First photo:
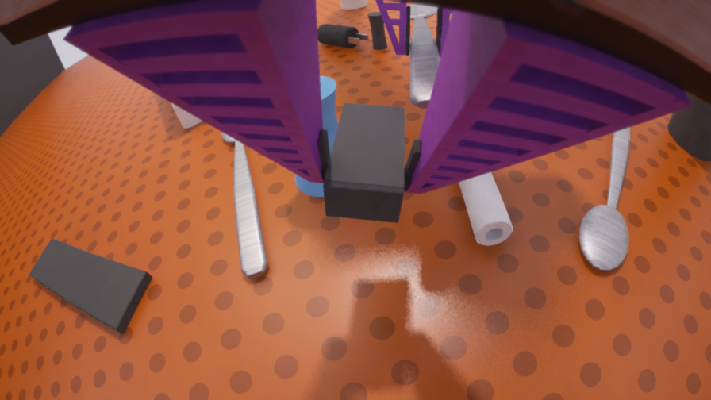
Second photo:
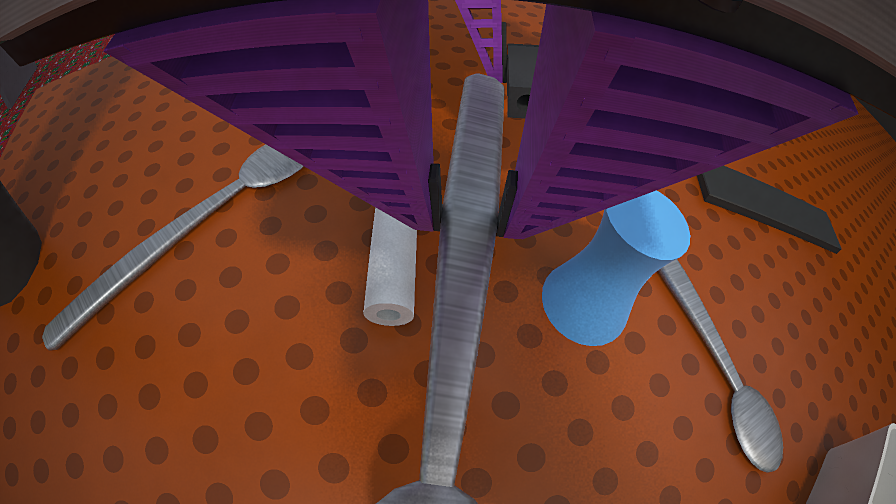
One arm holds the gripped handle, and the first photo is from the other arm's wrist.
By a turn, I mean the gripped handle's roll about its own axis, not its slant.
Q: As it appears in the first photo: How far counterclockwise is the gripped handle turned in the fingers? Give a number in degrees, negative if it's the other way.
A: 11.5
